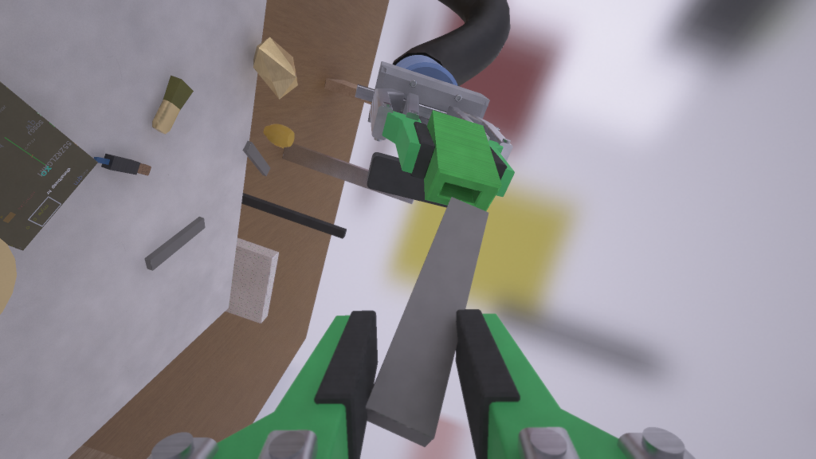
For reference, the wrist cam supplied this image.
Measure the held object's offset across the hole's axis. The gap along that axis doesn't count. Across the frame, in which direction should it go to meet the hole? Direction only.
left

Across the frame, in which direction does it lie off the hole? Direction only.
right

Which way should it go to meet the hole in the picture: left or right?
Left

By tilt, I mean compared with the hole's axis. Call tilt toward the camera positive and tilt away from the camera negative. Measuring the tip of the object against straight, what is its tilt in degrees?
-9°

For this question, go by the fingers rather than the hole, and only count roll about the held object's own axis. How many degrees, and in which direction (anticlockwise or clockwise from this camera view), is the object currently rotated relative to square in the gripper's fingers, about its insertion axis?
17°, clockwise

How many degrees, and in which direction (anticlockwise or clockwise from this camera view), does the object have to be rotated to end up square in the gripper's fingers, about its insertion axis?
17°, anticlockwise

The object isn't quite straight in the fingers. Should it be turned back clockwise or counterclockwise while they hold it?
It should be turned back counterclockwise, 17 degrees.

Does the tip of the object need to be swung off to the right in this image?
No.

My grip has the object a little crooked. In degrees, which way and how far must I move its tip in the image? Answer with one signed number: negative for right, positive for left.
16°

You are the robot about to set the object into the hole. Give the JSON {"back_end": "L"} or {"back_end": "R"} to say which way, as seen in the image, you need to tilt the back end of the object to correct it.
{"back_end": "R"}
